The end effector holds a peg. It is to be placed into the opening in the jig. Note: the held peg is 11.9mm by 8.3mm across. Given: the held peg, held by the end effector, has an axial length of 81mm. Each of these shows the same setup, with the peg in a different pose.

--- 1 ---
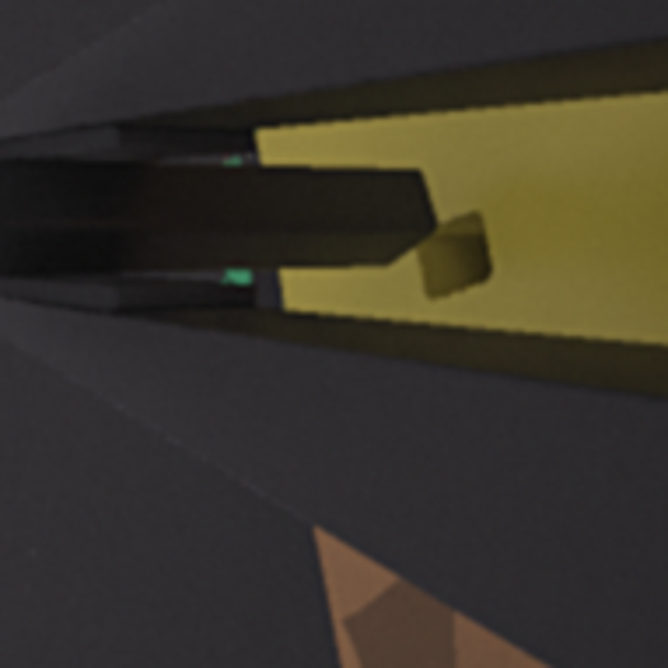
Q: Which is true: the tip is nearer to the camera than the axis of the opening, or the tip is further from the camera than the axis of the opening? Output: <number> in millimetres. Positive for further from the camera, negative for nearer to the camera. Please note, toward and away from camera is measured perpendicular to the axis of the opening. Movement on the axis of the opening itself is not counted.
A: 0.0

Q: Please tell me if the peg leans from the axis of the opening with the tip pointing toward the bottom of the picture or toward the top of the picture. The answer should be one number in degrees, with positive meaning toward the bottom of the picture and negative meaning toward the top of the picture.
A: -0.5

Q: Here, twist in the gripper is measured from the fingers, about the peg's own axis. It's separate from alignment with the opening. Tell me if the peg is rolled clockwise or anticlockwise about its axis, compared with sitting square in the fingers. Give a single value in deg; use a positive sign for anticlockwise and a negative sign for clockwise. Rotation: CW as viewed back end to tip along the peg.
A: 26.0
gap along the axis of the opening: 8.5 mm

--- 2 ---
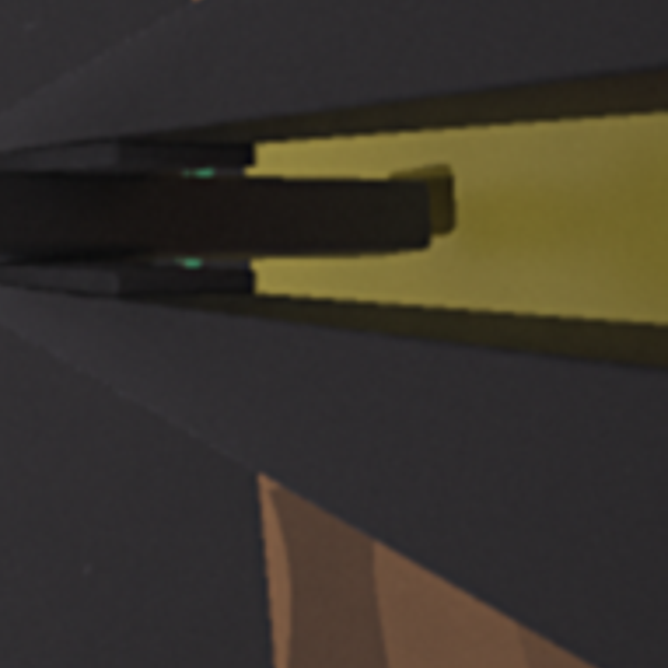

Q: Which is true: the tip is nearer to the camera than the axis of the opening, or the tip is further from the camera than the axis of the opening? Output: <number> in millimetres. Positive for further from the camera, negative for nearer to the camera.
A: -5.0

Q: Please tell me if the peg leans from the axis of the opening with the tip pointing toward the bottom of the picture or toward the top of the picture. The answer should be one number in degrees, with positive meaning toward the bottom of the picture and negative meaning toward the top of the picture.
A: -0.4

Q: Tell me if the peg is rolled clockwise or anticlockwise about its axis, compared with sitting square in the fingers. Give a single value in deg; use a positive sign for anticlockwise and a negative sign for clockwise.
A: 6.4
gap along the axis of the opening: 8.6 mm

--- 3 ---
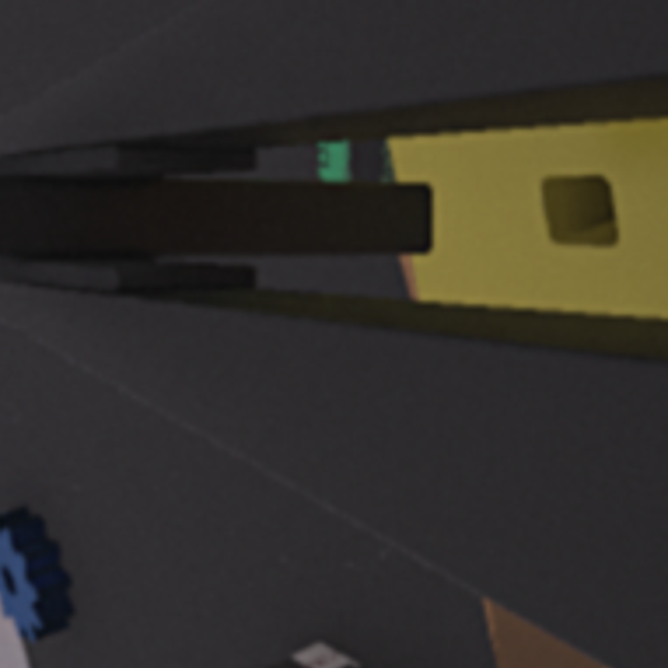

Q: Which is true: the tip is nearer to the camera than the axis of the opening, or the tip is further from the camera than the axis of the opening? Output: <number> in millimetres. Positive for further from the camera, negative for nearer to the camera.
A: 6.5

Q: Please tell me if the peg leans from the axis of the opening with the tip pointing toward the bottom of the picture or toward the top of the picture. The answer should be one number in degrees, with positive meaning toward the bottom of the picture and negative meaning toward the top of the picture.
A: 14.2

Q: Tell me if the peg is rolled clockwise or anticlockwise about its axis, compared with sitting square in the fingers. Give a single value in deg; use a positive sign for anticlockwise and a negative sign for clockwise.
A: 0.0
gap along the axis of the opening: 22.3 mm

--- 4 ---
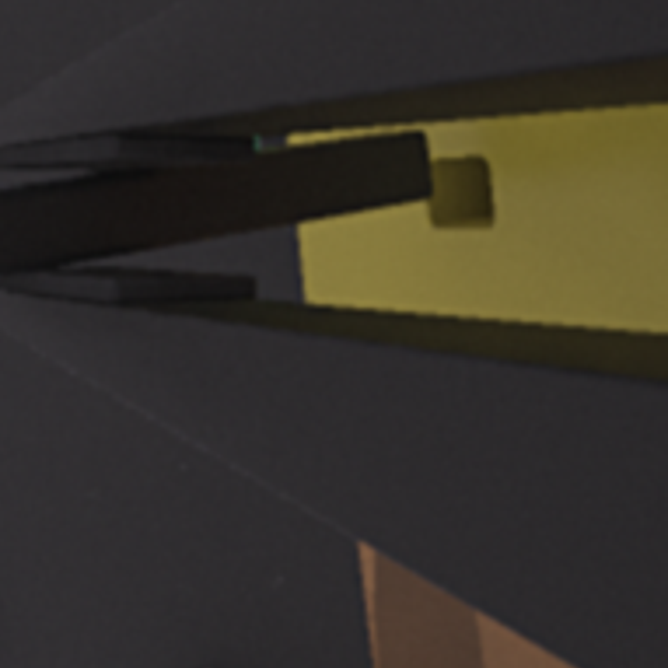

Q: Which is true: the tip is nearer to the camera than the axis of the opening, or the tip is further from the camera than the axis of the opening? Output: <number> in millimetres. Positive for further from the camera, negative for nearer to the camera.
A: -1.2

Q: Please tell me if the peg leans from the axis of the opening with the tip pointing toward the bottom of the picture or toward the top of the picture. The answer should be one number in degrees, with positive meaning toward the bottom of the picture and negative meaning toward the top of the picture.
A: 0.0

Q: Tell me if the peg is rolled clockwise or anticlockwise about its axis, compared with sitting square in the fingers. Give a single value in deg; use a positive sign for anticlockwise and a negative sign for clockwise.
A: 0.0
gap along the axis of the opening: 9.7 mm

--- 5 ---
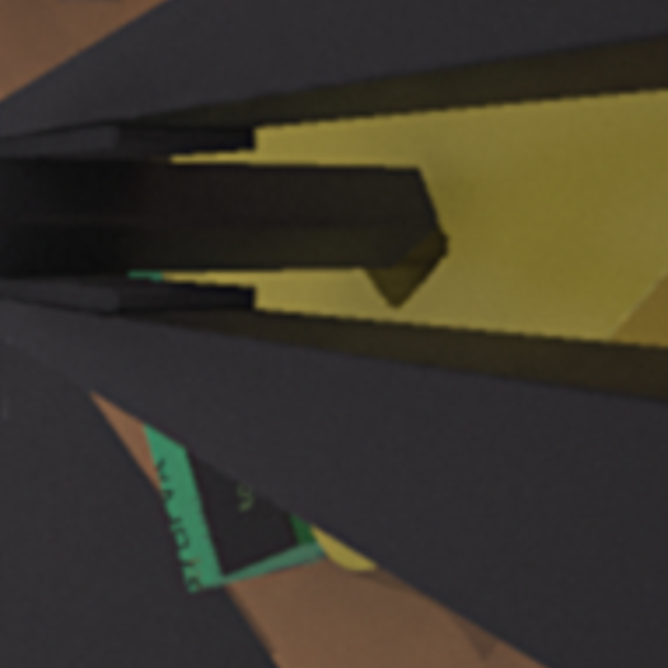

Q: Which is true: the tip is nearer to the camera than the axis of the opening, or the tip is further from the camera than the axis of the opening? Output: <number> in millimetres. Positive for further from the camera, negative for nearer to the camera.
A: -2.0

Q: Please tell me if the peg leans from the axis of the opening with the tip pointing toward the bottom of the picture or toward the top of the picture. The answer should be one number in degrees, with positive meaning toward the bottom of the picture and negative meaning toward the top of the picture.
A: -0.6

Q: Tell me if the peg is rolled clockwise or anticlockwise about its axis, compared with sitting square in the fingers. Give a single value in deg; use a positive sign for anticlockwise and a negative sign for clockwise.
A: 30.5
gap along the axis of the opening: 3.0 mm

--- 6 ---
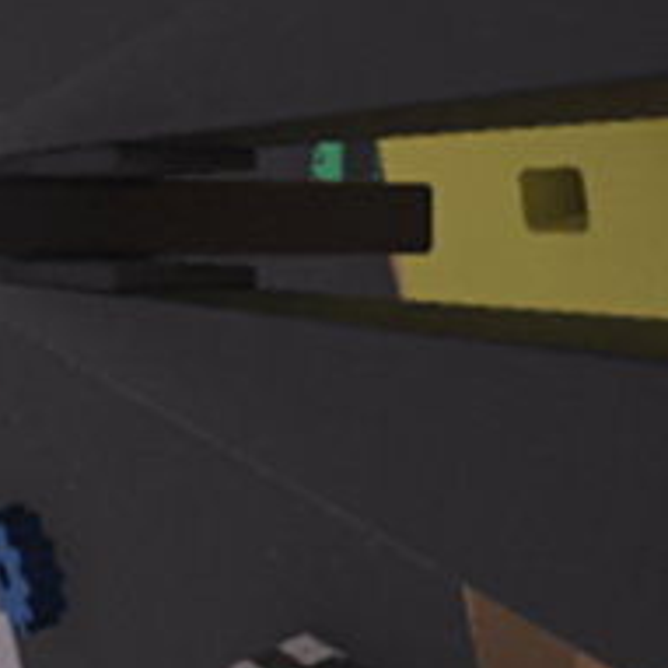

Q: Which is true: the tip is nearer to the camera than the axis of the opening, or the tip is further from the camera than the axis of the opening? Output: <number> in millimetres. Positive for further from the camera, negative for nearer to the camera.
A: -3.0

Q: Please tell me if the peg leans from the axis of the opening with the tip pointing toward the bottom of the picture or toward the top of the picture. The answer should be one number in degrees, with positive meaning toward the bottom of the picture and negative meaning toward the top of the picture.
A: 12.6

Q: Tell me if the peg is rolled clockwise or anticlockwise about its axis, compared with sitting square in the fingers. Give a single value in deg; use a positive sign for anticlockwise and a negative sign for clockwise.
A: 0.0
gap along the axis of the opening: 28.5 mm

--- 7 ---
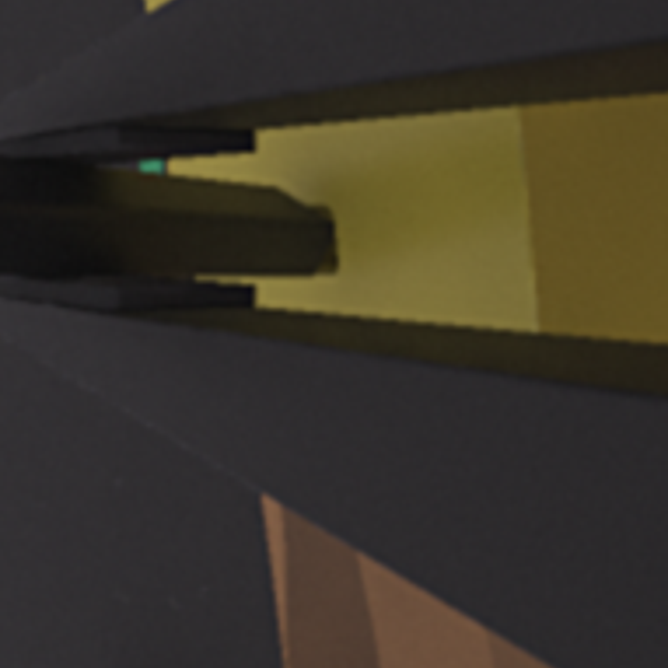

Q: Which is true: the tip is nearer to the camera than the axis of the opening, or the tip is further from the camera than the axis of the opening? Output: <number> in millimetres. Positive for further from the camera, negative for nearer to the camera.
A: -0.9

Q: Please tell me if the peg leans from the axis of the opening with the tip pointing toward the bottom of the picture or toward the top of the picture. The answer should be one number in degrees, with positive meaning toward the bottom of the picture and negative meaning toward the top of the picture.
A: 6.0

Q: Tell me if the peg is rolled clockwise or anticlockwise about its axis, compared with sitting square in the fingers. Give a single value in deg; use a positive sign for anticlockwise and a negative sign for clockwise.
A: -28.6
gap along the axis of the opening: 3.0 mm

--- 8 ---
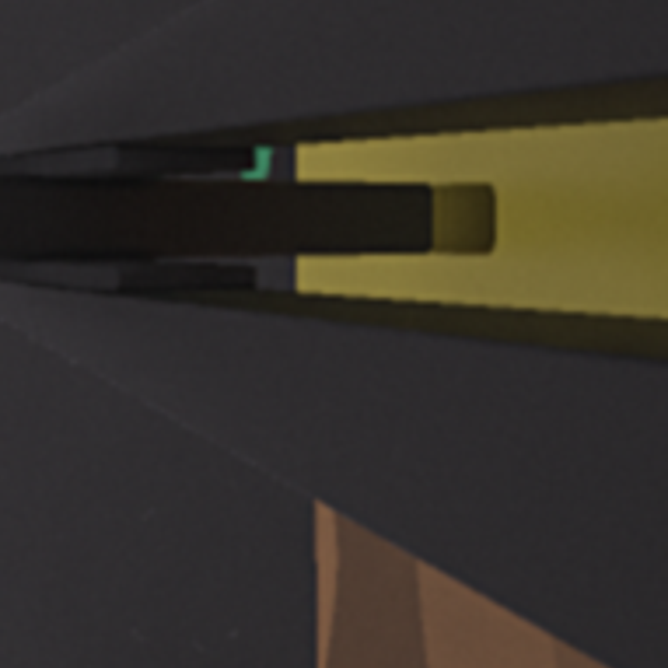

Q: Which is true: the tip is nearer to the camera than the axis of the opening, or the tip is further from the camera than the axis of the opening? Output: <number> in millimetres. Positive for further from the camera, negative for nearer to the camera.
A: 0.0

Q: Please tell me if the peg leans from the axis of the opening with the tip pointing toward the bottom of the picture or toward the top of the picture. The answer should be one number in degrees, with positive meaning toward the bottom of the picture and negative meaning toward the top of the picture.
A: 0.0

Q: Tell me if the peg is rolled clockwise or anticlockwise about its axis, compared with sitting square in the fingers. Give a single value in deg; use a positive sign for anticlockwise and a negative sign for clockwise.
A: 0.0
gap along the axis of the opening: 9.5 mm
